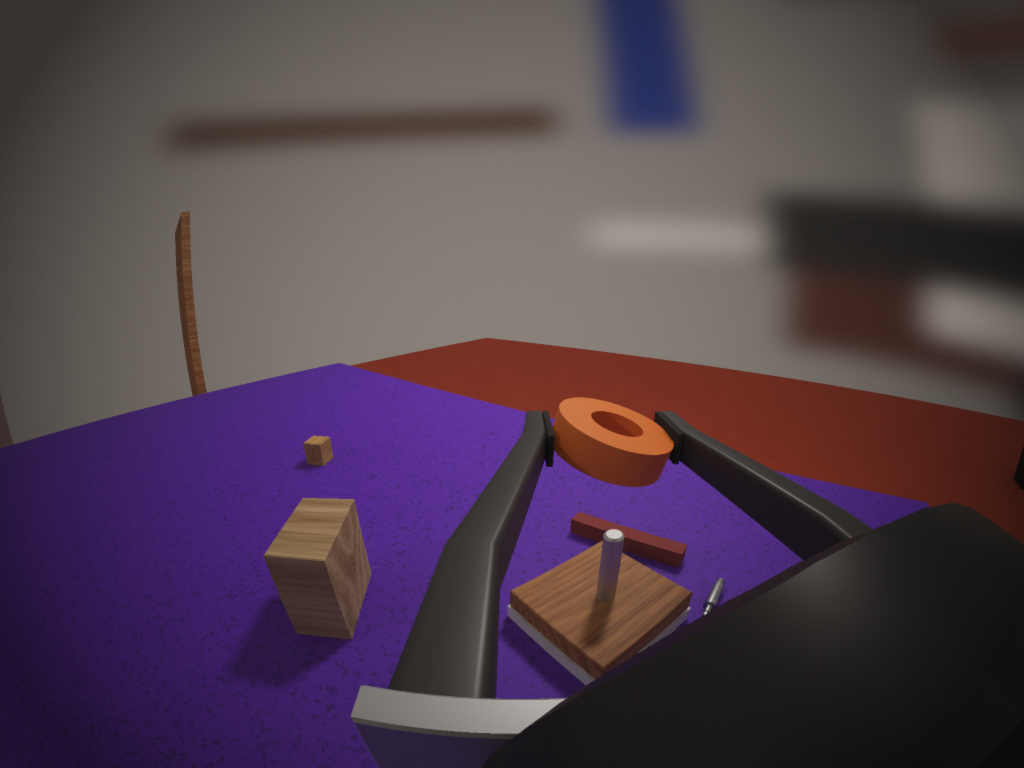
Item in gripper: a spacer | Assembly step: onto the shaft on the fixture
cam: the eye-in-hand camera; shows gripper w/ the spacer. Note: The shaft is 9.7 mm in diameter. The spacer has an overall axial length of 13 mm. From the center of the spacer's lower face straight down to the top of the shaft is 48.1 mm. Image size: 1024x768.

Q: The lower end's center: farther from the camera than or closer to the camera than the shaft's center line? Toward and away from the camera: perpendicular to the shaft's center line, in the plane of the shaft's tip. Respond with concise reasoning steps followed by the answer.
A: Lower end at [605, 453], shaft at [614, 534]
Gap along the axis ≈ 48.1 mm
Pushed straight on, it lands at [596, 555]
Its miss has a component of 22.8 px closer to the camera
Scale that way ≈ 1.36 px/mm
Offset = 22.8 / 1.36 = 16.8 mm
Answer: Closer
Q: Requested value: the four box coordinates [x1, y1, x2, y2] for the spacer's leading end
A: [549, 425, 660, 487]
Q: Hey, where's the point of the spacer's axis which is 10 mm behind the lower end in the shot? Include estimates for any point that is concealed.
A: [614, 430]
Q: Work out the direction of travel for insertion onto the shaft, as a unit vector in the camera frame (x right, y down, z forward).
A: [0.03, 0.97, 0.25]
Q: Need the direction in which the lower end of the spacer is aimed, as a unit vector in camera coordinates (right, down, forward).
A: [-0.25, 0.92, 0.30]
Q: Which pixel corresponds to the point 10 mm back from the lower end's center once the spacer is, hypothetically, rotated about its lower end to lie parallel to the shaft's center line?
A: [607, 428]
